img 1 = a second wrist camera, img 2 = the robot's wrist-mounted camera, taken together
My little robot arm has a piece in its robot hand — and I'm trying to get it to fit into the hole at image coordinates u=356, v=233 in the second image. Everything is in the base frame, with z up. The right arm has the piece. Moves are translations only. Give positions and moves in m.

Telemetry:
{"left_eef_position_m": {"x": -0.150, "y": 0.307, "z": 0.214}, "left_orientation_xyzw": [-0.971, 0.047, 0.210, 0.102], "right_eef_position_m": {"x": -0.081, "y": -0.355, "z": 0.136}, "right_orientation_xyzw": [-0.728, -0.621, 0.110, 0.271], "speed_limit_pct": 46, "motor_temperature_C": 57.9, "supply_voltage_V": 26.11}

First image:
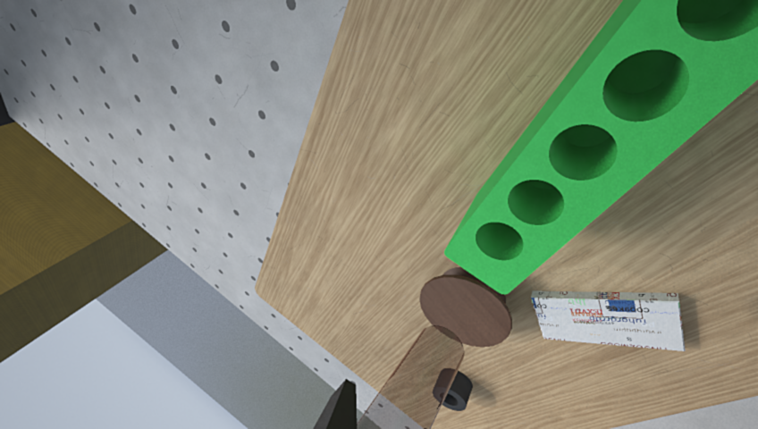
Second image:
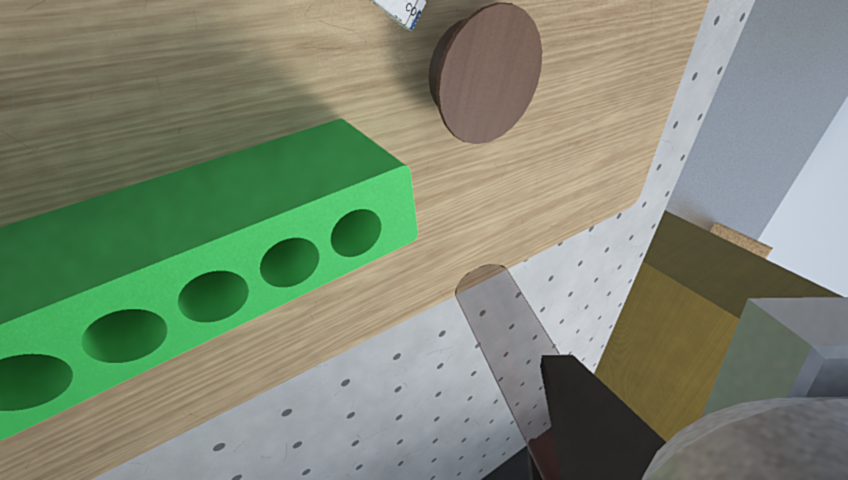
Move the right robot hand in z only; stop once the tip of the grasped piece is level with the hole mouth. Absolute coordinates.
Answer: {"x": -0.081, "y": -0.355, "z": 0.090}

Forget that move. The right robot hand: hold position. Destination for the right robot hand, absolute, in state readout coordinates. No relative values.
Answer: {"x": -0.081, "y": -0.355, "z": 0.136}
